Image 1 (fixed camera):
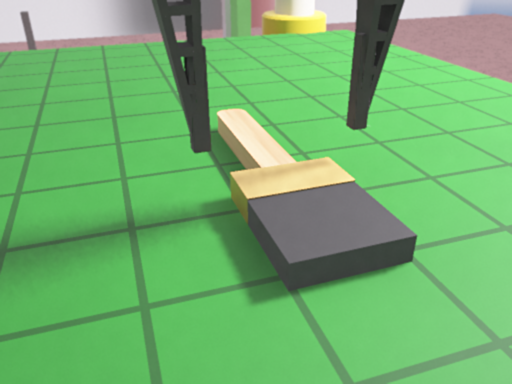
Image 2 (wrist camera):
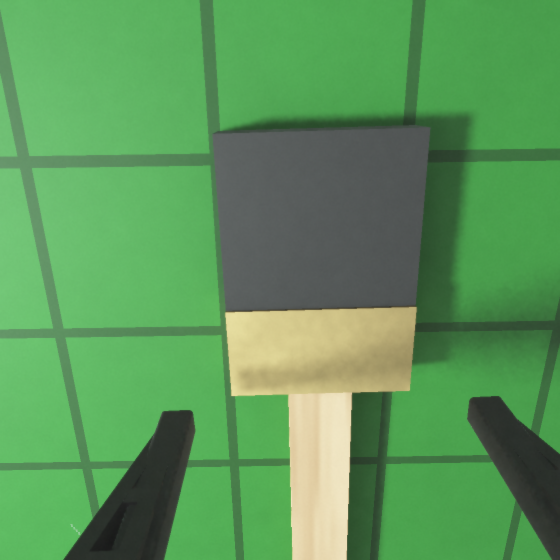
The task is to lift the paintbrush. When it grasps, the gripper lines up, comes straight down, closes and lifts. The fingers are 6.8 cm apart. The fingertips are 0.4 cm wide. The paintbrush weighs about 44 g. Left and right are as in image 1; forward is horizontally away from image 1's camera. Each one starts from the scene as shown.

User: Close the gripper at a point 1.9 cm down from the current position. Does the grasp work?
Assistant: Yes.

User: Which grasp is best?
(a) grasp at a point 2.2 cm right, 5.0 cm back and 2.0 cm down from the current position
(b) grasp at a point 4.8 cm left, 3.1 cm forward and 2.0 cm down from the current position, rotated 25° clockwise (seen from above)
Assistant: (a)

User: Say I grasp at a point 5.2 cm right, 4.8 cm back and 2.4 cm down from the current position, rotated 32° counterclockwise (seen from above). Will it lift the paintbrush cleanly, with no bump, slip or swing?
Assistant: No.

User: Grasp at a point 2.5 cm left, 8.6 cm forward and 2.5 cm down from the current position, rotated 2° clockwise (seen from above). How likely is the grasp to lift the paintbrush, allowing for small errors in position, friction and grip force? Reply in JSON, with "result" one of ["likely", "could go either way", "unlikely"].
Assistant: {"result": "likely"}

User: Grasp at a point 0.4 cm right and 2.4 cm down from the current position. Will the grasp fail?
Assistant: No.

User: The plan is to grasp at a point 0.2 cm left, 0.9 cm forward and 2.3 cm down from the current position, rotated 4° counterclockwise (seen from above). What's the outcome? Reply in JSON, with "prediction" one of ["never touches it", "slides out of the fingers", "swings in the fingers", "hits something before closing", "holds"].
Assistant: {"prediction": "holds"}

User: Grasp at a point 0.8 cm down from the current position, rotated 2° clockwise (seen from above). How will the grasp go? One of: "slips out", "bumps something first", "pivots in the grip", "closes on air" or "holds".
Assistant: closes on air

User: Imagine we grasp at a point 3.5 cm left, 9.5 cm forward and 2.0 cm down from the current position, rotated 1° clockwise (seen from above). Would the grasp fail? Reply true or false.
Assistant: true

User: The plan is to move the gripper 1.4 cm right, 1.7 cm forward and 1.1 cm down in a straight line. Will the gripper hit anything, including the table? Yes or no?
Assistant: No

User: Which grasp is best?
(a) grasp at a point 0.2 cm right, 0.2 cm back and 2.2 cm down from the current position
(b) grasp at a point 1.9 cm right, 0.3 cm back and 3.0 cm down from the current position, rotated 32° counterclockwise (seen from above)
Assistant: (a)
